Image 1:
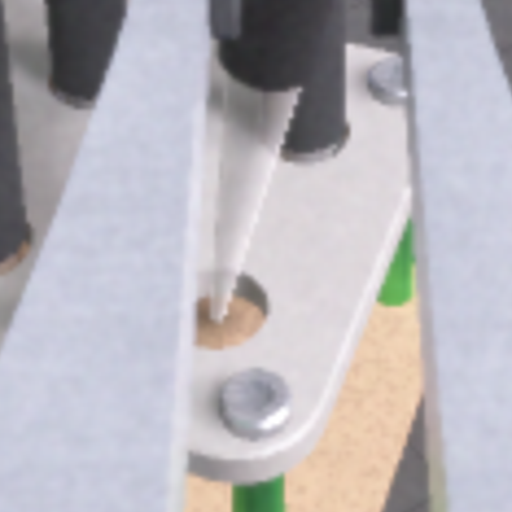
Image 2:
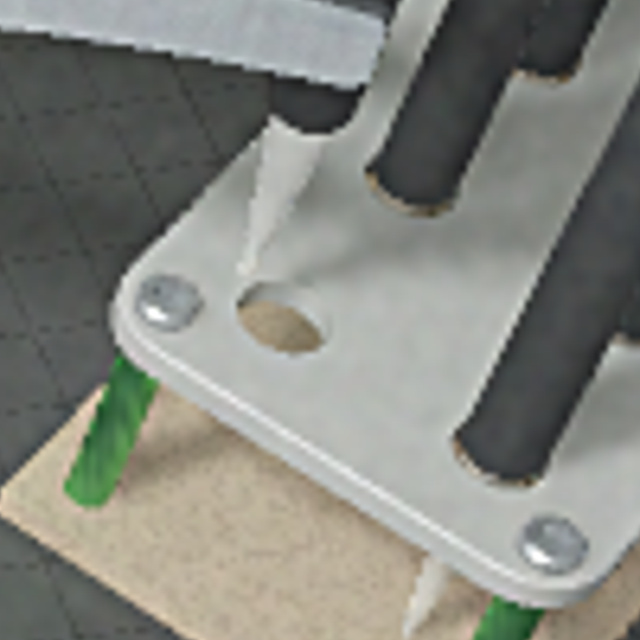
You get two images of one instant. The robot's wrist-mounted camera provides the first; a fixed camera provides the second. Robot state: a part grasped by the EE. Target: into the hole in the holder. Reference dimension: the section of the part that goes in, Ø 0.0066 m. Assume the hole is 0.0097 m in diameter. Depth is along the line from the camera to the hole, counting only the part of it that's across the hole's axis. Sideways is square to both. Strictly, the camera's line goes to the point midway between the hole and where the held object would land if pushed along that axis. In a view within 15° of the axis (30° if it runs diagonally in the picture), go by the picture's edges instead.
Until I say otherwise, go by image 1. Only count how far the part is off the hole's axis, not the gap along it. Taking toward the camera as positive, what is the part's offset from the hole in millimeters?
5.3 mm
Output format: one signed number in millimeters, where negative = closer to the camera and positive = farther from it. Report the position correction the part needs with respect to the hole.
5.3
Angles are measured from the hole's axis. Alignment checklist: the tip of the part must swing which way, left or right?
right
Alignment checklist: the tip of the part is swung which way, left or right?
left
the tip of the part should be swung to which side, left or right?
right
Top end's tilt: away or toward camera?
toward
